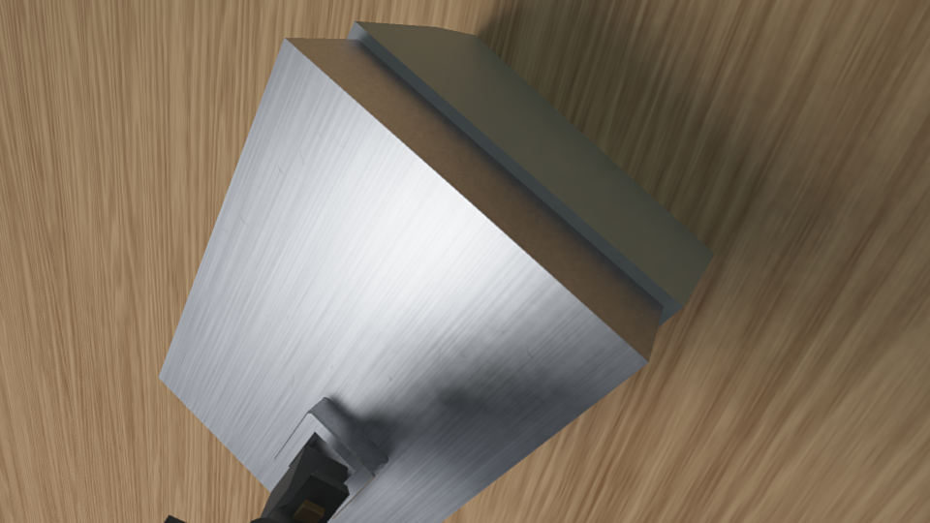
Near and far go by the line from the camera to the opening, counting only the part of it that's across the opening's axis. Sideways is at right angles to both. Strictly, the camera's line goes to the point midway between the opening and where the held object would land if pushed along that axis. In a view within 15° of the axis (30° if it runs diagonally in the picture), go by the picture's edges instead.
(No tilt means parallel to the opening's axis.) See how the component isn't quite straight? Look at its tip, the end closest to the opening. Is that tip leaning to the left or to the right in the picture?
Left
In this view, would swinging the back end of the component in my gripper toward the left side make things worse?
No
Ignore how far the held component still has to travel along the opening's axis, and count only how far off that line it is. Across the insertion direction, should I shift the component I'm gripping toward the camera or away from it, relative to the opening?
I should shift it away from the camera.
